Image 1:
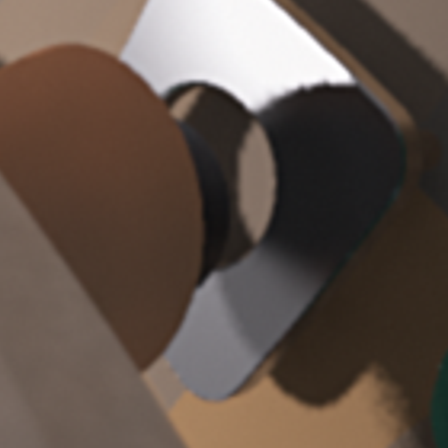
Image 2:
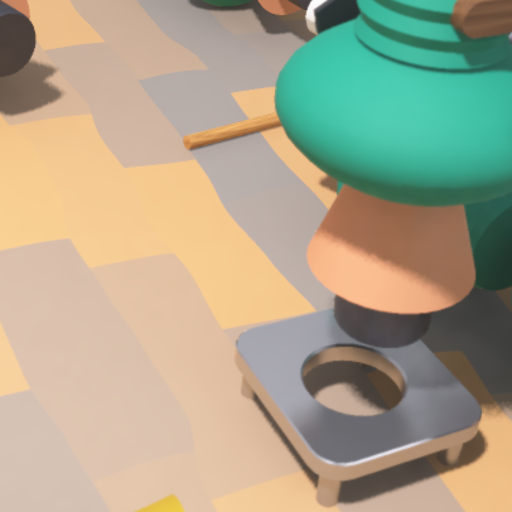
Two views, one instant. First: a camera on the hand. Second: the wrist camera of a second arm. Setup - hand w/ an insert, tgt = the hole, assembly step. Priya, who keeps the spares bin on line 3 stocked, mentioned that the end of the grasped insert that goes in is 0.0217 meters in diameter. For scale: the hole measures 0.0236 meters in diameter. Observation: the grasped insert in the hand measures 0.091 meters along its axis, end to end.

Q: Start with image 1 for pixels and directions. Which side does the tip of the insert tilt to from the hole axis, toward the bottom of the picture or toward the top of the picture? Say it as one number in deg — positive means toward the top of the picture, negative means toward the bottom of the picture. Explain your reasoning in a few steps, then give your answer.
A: Tip at (160, 207)
10 mm back along its center line: (102, 214)
If it were straight, that would be at (102, 215)
The difference has a component of 1.3 px toward the top of the picture
At about 9.26 px/mm, that's 1.3 / 9.26 = 0.1 mm
Its tail end leans asin(0.1 / 10) = 1° that way, so its tip points toward the bottom of the picture
=> -1
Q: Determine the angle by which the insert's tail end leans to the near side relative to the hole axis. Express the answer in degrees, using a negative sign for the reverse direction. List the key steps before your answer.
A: Tip at (160, 207)
10 mm back along its center line: (102, 214)
If it were straight, that would be at (102, 215)
The difference has a component of 0.6 px to the near side
At about 6.4 px/mm, that's 0.6 / 6.4 = 0.1 mm
Its tail end leans asin(0.1 / 10) = 1° that way, so its tip points to the far side
=> 1
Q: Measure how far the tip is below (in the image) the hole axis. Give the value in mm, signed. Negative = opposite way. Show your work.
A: Tip at (160, 207), hole at (198, 176)
Gap along the axis ≈ 14.2 mm
Pushed straight in, it lands at (231, 197)
Its miss has a component of 24.3 px toward the bottom of the picture
Scale that way ≈ 7.99 px/mm
Offset = 24.3 / 7.99 = 3.0 mm
=> 3.0
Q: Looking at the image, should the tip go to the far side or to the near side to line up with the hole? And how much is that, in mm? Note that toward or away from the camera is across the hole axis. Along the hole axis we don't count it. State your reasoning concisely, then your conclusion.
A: Image 1: tip at (160, 207), hole at (198, 176)
Image 2: tip at (380, 319), hole at (354, 378)
Let g be the gap along the axis, d the offset away from image 1's camera, and s the offset downward in image 1
s ≈ 3.0 mm
In image 1 it looks 4.9 mm out along the axis: 0.62 g + 0.78 d - 0.01 s = 4.9
In image 2 it looks 14.0 mm out along the axis: 0.77 g - 0.64 d - 0.04 s = 14.0
Solving: g = 14.2 mm, d = -5.0 mm
=> far side, 5.0 mm
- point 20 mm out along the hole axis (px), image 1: (93, 188)
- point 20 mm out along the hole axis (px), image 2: (367, 308)
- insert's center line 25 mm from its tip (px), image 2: (397, 224)
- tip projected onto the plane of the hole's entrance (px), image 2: (371, 367)
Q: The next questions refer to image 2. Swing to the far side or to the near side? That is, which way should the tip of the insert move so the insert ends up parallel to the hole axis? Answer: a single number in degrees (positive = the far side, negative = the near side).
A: 1
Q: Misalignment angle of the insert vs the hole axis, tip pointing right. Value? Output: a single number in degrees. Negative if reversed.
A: 1
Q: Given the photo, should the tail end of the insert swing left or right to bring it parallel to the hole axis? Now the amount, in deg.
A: right, 1 degree
